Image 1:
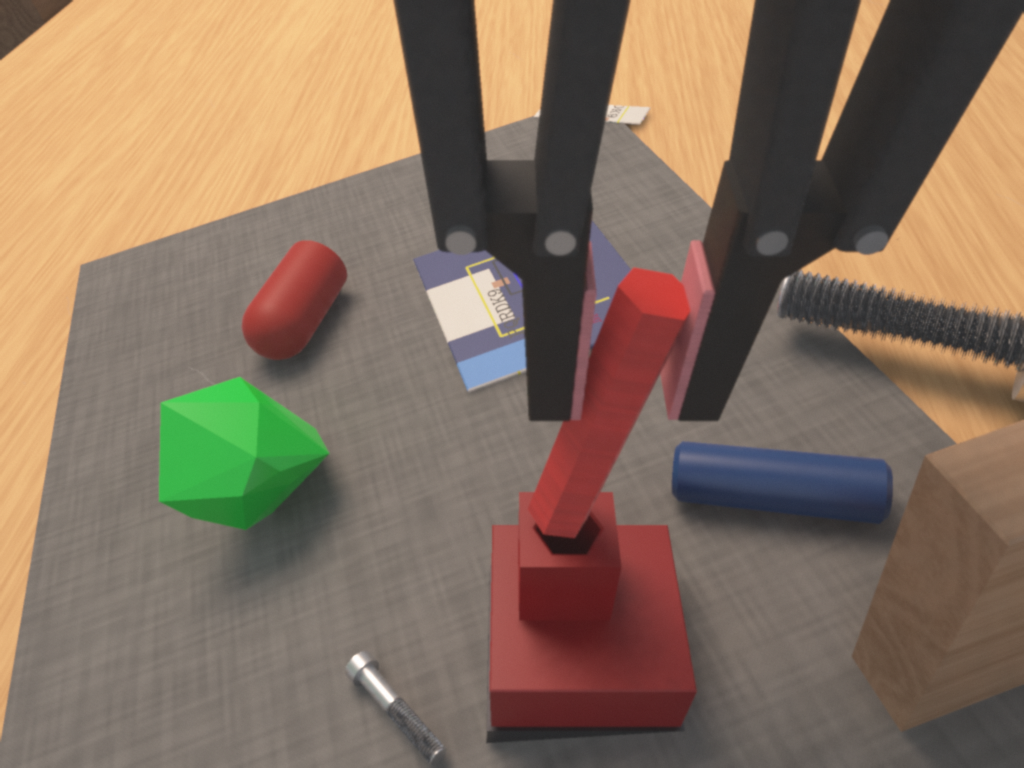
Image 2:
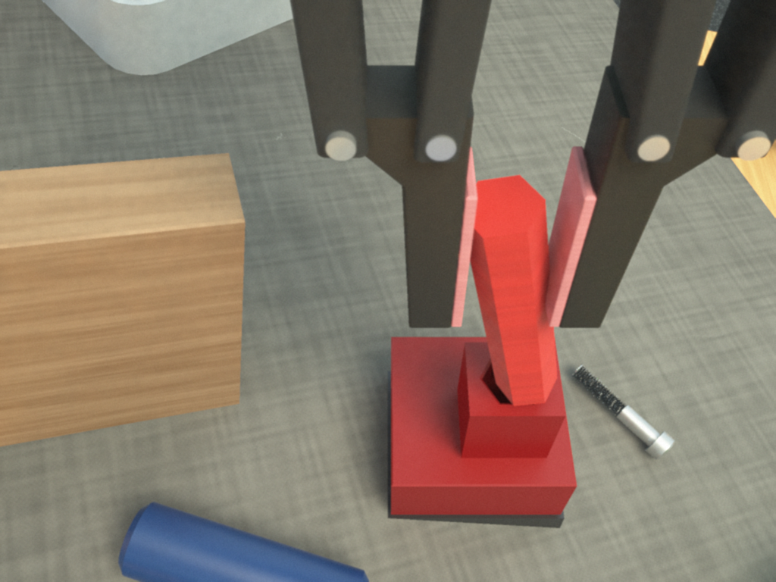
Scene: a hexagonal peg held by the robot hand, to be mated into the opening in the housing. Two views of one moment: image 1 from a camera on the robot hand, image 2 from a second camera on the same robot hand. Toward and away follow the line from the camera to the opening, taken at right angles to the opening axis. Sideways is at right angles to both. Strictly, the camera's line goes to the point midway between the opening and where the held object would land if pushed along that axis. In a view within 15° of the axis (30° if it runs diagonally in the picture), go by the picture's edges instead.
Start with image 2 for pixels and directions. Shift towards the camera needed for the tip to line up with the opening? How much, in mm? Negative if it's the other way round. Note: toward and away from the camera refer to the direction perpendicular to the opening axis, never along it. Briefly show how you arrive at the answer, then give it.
Image 2: tip at (526, 380), opening at (513, 377)
Image 1: tip at (557, 512), opening at (568, 527)
Let g be the gap along the axis, d the offset away from image 2's camera, and s the offset to the right in image 2
s ≈ 3.3 mm
In image 2 it looks 0.3 mm out along the axis: 0.5 g + 0.87 d - 0.01 s = 0.3
In image 1 it looks 3.3 mm out along the axis: 0.55 g - 0.82 d + 0.17 s = 3.3
Solving: g = 3.0 mm, d = -1.3 mm
Final answer: -1.3
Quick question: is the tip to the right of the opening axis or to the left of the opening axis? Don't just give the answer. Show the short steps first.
Tip at (526, 380), opening at (513, 377)
Gap along the axis ≈ 3.0 mm
Pushed straight in, it lands at (524, 386)
Its miss has a component of 12.9 px to the right
Scale that way ≈ 3.93 px/mm
Offset = 12.9 / 3.93 = 3.3 mm
Final answer: right
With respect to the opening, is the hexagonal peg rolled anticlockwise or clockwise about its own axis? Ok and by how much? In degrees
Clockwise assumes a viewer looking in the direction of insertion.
0°
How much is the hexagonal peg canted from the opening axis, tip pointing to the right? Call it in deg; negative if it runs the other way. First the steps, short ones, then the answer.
Tip at (526, 380)
50 mm back along its center line: (510, 269)
If it were straight, that would be at (564, 262)
The difference has a component of 48.9 px to the left
At about 5.06 px/mm, that's 48.9 / 5.06 = 9.7 mm
Its rear end leans asin(9.7 / 50) = 11° that way, so its tip points to the right
Final answer: 11
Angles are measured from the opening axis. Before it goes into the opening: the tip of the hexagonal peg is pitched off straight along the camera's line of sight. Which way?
Away from the lens
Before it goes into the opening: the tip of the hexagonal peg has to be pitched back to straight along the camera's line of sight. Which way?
Toward the lens
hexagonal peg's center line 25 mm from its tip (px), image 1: (586, 449)
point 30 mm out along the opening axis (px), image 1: (576, 452)
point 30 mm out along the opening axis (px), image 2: (531, 314)
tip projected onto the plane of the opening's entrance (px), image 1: (557, 519)
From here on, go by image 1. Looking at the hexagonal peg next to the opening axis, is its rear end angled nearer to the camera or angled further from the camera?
further
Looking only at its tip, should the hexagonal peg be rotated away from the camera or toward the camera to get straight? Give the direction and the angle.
Away from the camera, 3°
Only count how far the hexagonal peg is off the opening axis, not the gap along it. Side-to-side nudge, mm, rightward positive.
2.9 mm
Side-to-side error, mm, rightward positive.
-2.9 mm
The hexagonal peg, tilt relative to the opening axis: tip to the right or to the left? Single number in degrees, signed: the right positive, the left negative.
-12
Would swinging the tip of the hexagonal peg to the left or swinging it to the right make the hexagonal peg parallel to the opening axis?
right
